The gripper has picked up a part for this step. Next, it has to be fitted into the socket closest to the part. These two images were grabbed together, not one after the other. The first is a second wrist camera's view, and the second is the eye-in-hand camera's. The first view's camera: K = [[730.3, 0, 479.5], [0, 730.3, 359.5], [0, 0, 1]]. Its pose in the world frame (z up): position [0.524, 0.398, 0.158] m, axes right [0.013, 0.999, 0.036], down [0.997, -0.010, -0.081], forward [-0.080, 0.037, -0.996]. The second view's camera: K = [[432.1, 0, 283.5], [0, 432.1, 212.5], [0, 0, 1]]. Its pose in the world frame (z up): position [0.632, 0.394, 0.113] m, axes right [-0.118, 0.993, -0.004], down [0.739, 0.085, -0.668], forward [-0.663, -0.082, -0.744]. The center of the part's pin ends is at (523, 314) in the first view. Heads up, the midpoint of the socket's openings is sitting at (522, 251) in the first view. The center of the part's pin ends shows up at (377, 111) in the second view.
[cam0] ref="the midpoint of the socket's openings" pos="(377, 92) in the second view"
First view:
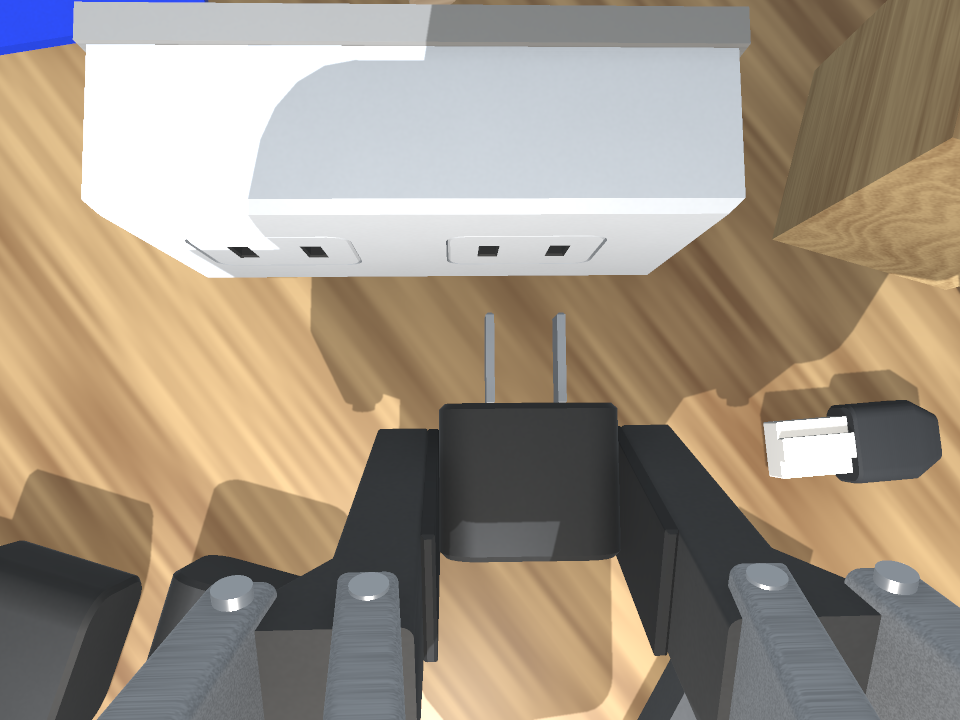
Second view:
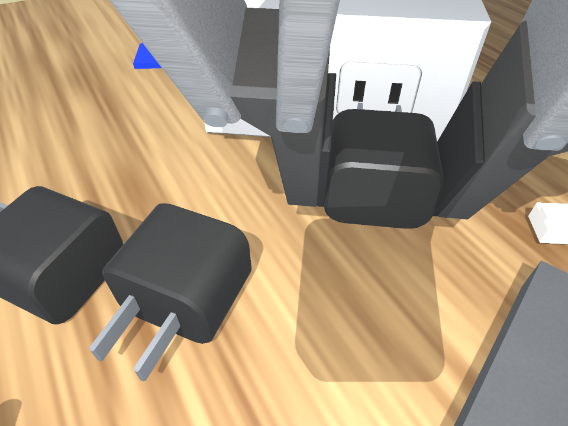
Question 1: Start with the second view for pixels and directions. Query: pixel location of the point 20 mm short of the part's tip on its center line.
(379, 148)
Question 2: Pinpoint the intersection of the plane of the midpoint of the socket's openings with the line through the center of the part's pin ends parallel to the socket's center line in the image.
(377, 92)
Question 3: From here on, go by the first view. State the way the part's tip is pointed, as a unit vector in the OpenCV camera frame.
[-0.01, -1.00, 0.08]
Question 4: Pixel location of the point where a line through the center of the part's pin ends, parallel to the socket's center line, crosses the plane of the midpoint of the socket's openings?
(522, 250)
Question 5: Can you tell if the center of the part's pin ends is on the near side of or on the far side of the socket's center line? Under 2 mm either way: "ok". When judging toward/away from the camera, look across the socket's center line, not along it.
ok
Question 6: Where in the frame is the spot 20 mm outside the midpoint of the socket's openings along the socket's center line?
(524, 359)
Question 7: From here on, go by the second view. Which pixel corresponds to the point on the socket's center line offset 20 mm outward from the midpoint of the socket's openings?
(378, 126)
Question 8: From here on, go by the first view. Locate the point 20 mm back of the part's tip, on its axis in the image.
(525, 425)
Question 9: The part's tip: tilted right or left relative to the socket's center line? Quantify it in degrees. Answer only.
0°
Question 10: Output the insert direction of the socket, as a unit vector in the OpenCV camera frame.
[-0.01, -1.00, 0.08]
